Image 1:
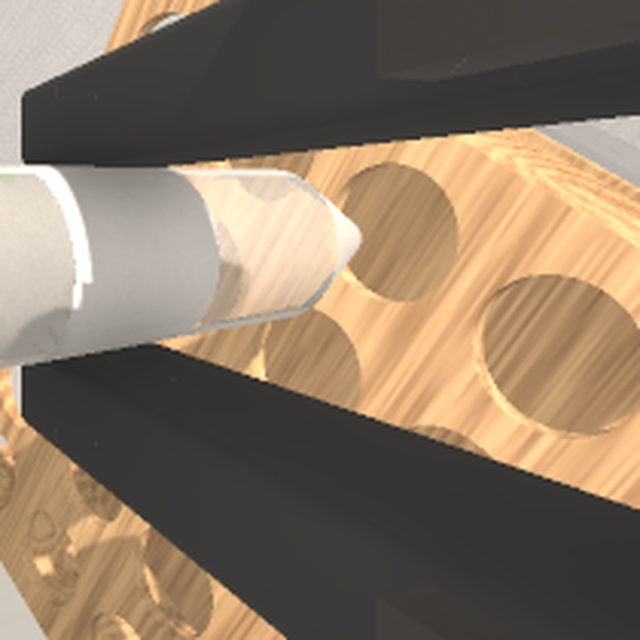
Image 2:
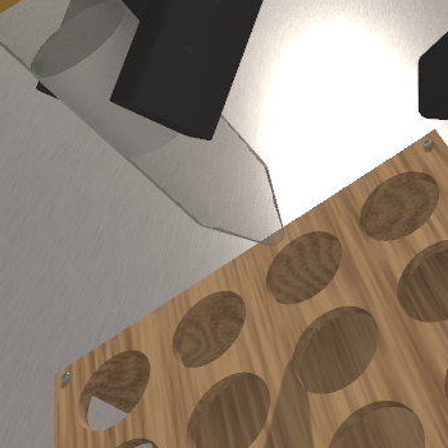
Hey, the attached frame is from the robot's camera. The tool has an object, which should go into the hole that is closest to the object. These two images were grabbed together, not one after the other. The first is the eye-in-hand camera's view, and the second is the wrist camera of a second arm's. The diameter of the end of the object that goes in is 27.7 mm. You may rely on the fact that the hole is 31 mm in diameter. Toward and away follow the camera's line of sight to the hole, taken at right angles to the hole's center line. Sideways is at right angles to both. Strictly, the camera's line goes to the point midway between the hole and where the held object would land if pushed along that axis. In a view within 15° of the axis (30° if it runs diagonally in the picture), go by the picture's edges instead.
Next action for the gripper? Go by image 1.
It's lined up and straight, so guide it straight in.
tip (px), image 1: [346, 238]
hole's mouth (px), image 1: [388, 233]
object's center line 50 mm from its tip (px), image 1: [182, 251]
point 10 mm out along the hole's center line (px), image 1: [364, 235]
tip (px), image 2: [276, 238]
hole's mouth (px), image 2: [303, 266]
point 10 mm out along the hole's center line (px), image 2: [287, 251]
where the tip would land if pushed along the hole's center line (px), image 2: [304, 266]
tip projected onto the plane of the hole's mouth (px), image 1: [389, 234]
